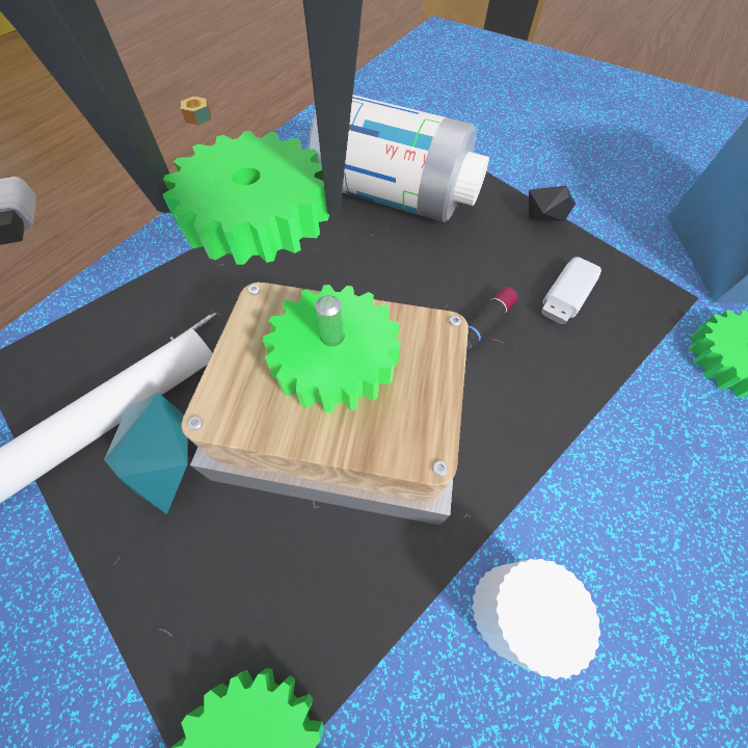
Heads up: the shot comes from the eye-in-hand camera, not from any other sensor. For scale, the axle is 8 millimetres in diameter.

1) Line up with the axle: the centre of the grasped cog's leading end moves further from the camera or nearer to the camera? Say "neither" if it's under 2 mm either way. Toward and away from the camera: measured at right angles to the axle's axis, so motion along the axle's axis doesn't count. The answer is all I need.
nearer
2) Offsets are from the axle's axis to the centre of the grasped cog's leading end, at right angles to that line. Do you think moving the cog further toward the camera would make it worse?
No
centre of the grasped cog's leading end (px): (255, 210)
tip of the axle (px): (327, 302)
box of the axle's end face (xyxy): [319, 296, 336, 309]
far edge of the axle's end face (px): (326, 296)
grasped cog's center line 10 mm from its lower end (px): (247, 181)
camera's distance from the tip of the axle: 12.2 cm
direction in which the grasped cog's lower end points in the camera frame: [-0.02, 0.49, 0.87]
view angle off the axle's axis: 40.2°
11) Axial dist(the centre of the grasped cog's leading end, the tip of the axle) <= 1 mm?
no
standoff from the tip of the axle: 10 mm
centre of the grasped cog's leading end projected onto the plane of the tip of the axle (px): (262, 234)
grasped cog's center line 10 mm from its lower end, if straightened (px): (247, 181)
